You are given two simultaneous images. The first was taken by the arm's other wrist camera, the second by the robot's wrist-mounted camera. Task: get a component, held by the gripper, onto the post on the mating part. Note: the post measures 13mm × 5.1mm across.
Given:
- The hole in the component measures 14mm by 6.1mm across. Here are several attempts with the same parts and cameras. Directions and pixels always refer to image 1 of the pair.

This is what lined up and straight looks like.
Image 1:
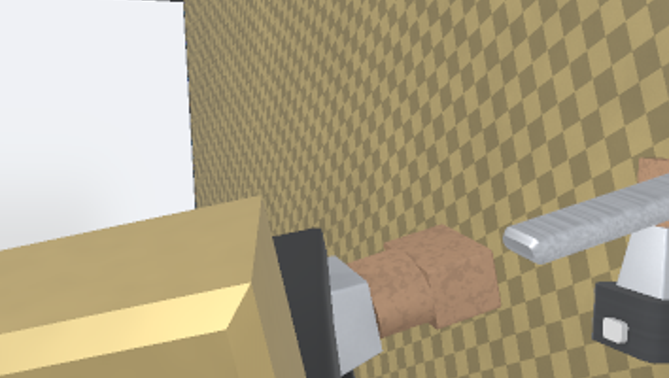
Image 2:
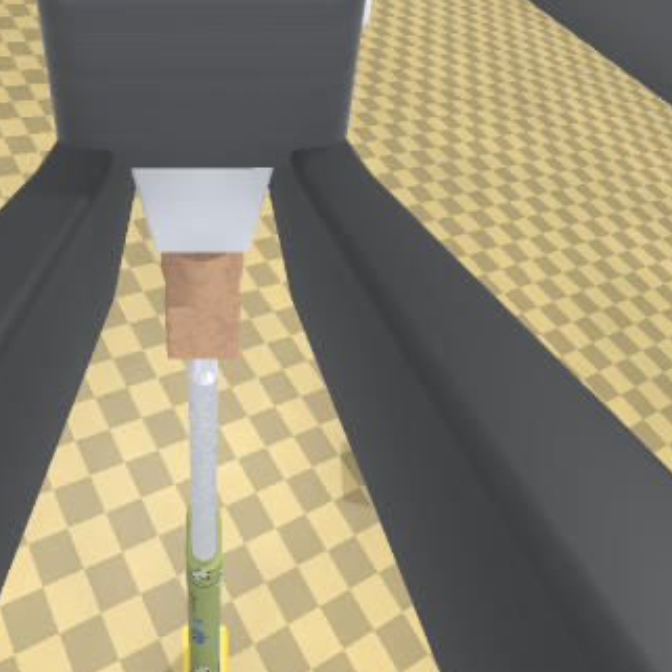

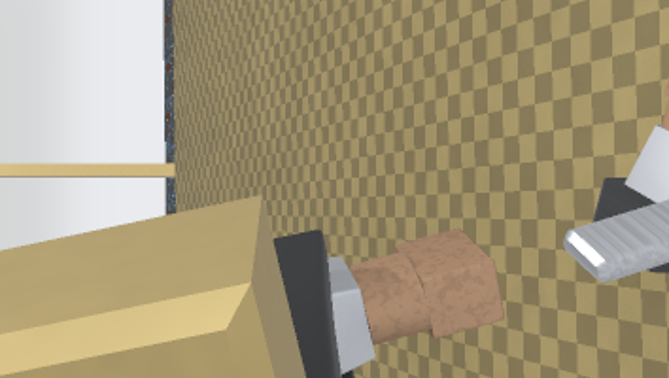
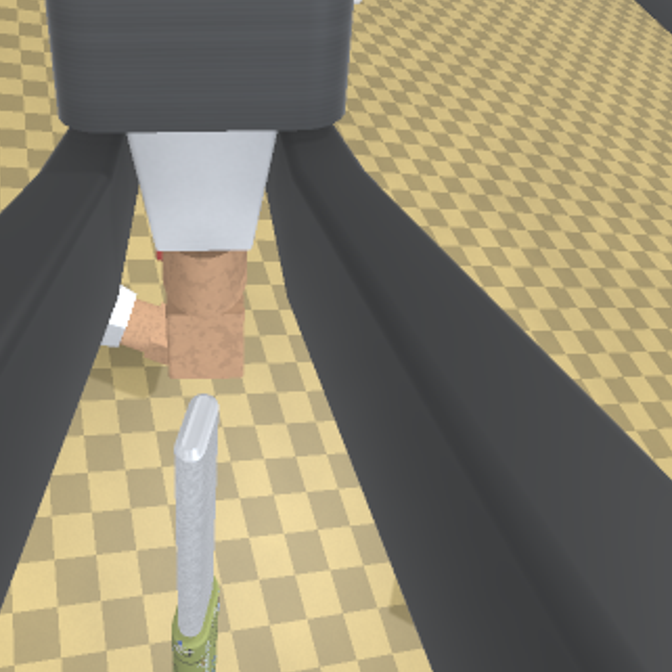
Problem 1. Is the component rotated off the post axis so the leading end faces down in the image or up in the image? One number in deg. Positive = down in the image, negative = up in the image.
2.0

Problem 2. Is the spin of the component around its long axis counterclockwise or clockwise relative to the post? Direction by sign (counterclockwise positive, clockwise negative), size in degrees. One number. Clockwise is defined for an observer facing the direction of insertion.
16.4

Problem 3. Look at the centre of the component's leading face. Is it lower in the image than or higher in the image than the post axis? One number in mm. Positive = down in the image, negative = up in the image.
-2.9

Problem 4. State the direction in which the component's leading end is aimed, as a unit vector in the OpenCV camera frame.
[0.96, -0.25, 0.07]

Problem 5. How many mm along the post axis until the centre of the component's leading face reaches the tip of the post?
16.6 mm

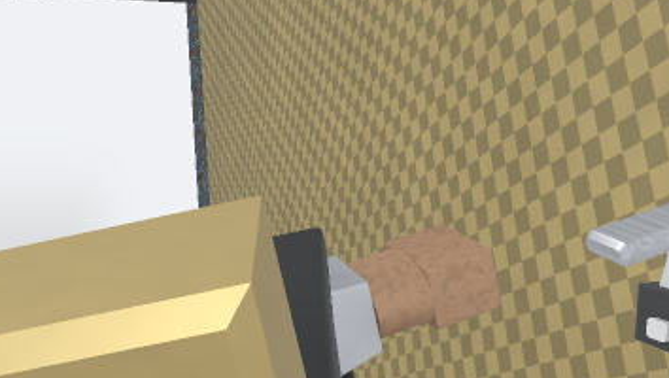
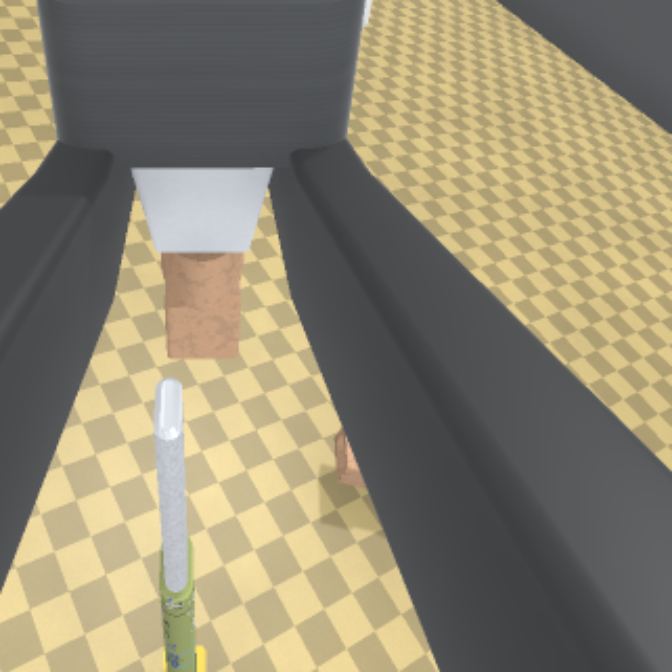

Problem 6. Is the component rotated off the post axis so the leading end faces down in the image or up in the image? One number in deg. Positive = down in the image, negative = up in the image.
0.0

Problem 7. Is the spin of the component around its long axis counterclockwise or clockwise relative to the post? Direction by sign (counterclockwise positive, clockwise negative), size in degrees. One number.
0.0

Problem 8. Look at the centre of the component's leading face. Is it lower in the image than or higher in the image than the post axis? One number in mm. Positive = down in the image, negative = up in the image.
-5.5

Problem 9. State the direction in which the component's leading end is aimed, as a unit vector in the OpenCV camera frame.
[0.93, -0.28, 0.23]

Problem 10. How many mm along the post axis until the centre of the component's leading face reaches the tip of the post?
27.2 mm

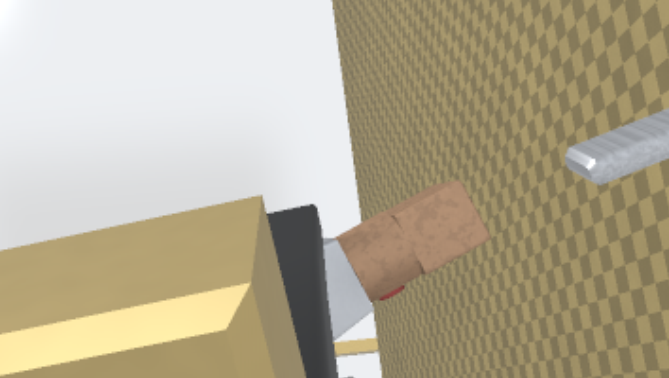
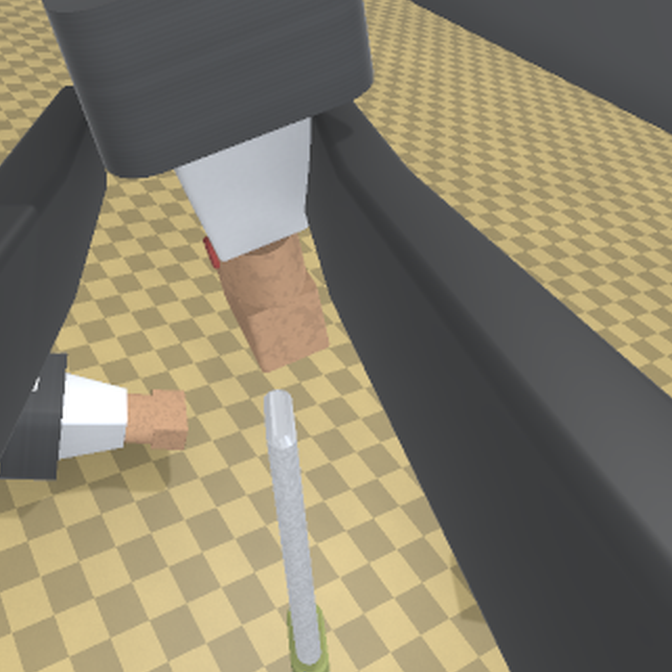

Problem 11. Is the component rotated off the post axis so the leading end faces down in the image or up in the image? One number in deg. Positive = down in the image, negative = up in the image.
-7.3

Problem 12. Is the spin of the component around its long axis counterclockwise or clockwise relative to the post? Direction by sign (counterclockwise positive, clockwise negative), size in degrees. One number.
16.9

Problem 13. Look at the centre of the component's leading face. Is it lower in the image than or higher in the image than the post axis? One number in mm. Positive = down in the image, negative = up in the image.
-0.7

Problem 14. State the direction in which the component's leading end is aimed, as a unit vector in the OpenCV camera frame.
[0.88, -0.47, 0.08]

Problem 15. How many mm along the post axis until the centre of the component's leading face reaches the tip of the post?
21.8 mm

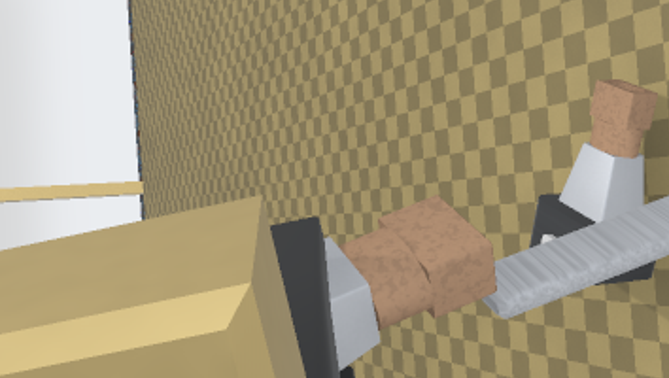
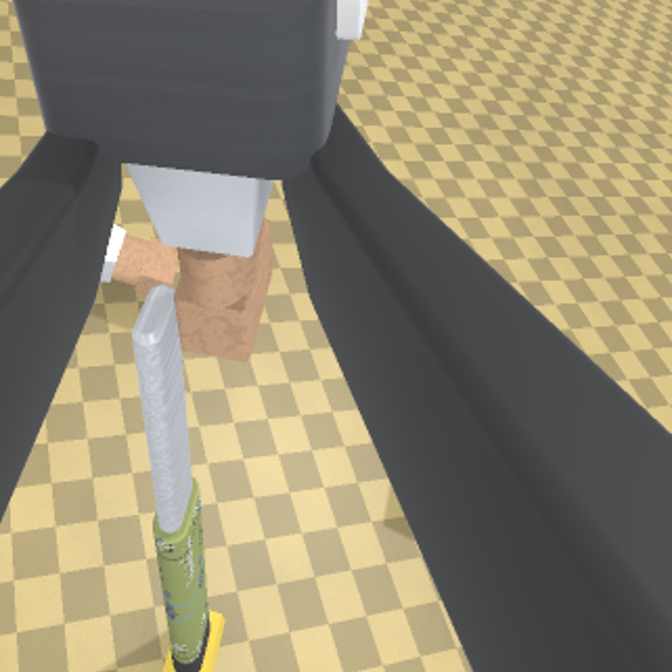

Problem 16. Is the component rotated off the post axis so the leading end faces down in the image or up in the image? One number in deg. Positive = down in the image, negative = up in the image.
-2.3

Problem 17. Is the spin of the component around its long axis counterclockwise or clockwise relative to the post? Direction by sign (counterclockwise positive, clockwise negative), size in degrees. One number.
0.4

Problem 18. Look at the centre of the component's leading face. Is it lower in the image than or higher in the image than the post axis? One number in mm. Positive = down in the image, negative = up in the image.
-10.1

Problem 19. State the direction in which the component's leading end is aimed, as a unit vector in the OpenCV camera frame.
[0.91, -0.35, 0.22]

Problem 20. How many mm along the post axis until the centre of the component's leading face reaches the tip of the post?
2.0 mm

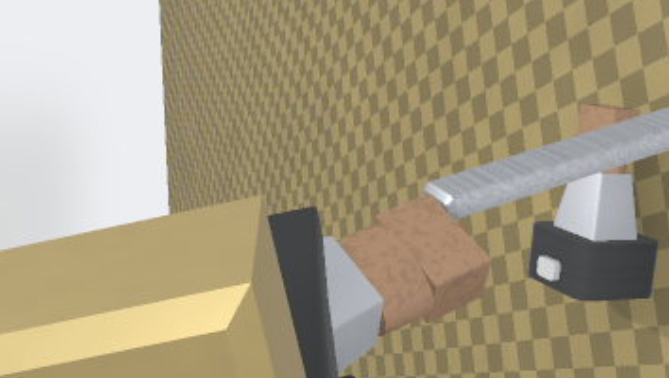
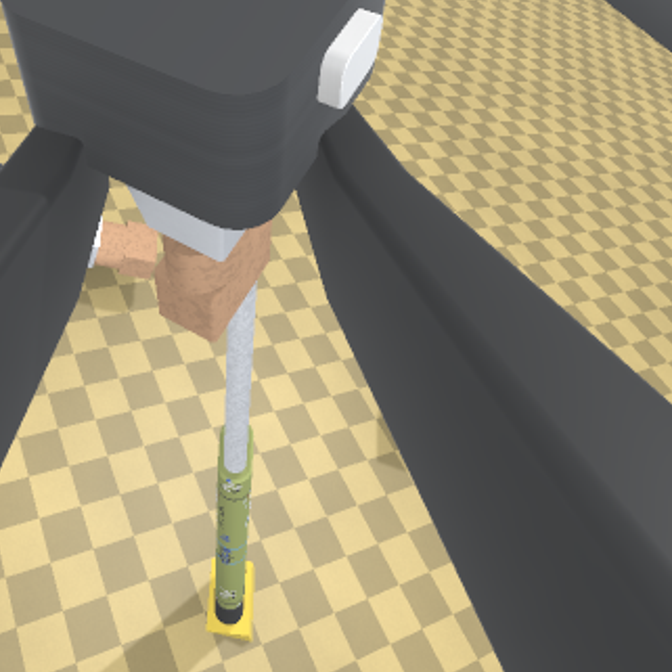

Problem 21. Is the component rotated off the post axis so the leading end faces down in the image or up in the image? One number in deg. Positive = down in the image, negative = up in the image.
-4.9

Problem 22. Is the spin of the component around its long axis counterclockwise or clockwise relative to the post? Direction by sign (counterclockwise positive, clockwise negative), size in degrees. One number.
-26.3

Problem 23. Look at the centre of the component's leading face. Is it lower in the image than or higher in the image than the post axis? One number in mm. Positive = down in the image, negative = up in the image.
8.5

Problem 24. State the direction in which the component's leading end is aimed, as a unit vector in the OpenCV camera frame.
[0.87, -0.34, 0.37]

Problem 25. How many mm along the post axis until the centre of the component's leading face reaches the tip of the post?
1.8 mm
